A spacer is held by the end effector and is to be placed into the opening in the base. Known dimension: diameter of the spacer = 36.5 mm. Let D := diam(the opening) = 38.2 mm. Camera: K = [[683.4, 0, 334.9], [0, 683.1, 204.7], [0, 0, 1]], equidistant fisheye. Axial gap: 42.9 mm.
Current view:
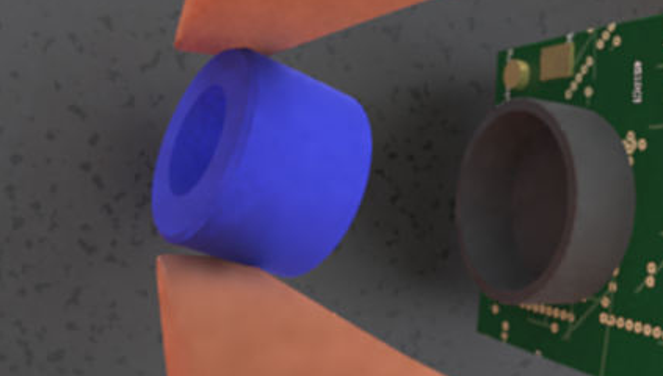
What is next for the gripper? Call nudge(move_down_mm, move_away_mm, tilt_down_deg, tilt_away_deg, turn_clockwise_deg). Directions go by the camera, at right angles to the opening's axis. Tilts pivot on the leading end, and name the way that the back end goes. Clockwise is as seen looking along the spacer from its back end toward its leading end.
nudge(0.3, -5.0, 15, 13, 0)
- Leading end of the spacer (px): (307, 183)
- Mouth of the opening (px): (508, 200)
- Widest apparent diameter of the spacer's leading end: 192 px
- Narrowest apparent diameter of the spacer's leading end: 99 px
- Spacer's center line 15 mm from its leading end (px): (240, 157)
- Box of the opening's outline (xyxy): [460, 110, 568, 291]
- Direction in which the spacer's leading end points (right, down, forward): [0.78, 0.30, 0.55]
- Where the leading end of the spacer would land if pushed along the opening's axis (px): (495, 198)
